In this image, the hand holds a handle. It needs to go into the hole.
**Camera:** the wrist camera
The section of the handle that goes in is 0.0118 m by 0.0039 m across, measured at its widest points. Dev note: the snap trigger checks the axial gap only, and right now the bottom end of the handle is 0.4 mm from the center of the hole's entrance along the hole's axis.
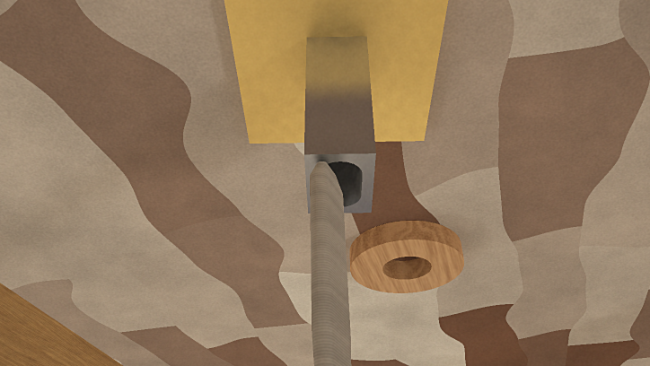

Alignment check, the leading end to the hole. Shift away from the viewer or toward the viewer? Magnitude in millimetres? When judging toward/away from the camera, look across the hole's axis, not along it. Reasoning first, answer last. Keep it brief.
Leading end at (326, 170), hole at (339, 185)
Gap along the axis ≈ 0.4 mm
Pushed straight in, it lands at (326, 168)
Its miss has a component of 16.8 px toward the viewer
Scale that way ≈ 2.67 px/mm
Offset = 16.8 / 2.67 = 6.3 mm
Answer: 6.3 mm away
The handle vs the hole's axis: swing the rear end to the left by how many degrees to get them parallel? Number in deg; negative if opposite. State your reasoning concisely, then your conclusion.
Leading end at (326, 170)
30 mm back along its center line: (330, 302)
If it were straight, that would be at (327, 302)
The difference has a component of 3.3 px to the right
At about 5.46 px/mm, that's 3.3 / 5.46 = 0.6 mm
Its rear end leans asin(0.6 / 30) = 1° that way, so its leading end points to the left
Answer: 1
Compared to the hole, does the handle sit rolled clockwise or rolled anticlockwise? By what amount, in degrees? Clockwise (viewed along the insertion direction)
22° anticlockwise
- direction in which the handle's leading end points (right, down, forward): [-0.04, -0.76, 0.64]
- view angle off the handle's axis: 54°
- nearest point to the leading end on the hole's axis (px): (339, 187)
